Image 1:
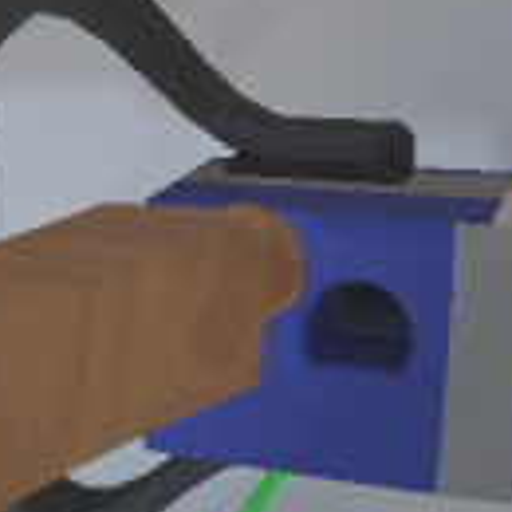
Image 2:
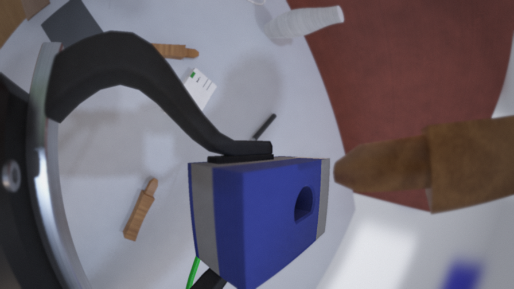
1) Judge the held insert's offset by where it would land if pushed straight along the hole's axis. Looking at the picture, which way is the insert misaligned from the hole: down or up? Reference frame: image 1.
Up
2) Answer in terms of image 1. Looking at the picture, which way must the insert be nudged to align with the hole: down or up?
Down
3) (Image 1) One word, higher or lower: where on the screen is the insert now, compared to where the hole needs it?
higher
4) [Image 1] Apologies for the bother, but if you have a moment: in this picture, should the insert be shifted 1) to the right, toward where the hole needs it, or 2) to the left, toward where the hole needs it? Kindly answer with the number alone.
1
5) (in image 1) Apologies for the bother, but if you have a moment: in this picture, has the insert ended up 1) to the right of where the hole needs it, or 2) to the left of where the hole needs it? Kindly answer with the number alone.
2
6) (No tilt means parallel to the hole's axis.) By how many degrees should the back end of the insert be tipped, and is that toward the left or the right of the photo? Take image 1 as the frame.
4°, toward the right.
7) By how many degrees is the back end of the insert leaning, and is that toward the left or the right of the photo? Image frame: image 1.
4°, toward the left.
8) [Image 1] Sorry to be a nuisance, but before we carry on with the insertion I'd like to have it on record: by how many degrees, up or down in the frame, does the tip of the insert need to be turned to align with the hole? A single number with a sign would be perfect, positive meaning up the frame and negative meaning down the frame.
+7°
